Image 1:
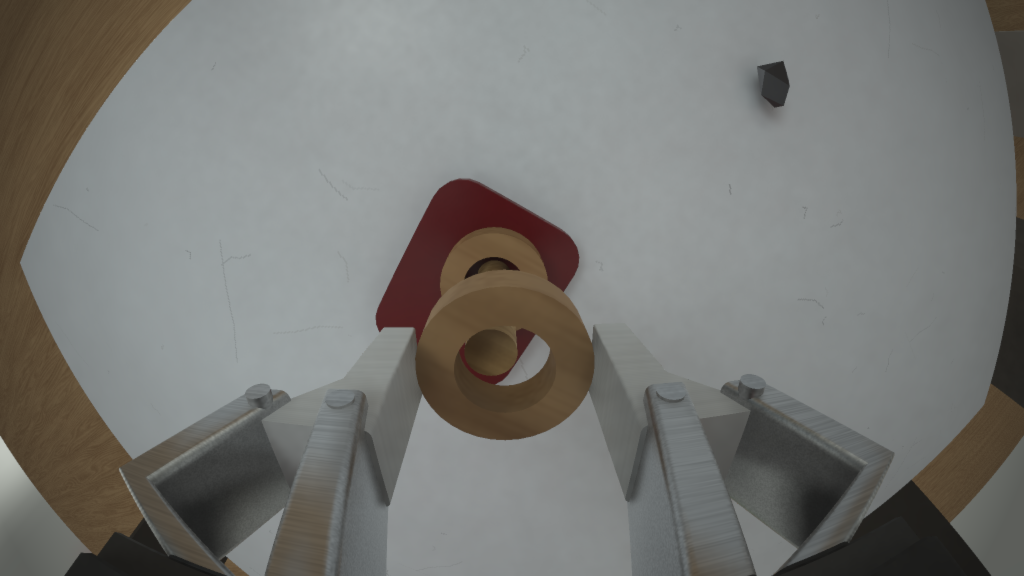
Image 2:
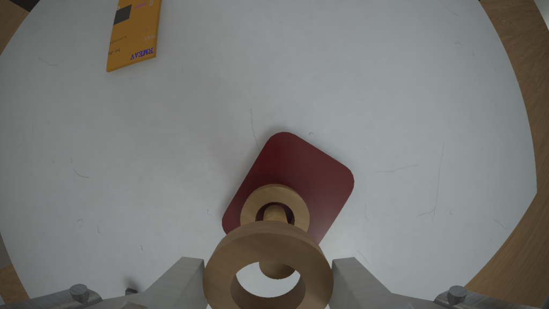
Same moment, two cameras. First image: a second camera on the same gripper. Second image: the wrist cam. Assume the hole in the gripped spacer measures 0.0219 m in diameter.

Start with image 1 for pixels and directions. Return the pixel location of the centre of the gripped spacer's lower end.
(504, 347)
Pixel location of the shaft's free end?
(490, 353)
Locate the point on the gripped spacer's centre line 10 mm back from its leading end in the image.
(505, 368)
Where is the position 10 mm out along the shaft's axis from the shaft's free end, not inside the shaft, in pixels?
(489, 374)
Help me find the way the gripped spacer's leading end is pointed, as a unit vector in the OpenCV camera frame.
[-0.01, -0.33, 0.94]
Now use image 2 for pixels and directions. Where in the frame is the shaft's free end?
(278, 263)
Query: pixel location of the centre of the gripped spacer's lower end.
(268, 272)
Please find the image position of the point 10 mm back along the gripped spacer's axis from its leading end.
(267, 289)
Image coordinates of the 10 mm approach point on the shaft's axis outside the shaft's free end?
(279, 279)
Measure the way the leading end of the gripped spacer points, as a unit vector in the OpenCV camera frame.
[0.00, 0.00, 1.00]
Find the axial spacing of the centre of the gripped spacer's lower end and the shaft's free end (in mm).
1.8
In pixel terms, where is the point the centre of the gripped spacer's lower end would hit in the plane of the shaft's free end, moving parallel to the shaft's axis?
(268, 270)
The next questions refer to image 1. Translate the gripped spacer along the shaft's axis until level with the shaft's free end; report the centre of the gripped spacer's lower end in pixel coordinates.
(504, 343)
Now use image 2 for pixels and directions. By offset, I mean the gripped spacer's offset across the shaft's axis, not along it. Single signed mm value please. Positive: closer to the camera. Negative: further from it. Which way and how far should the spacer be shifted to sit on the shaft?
2.5
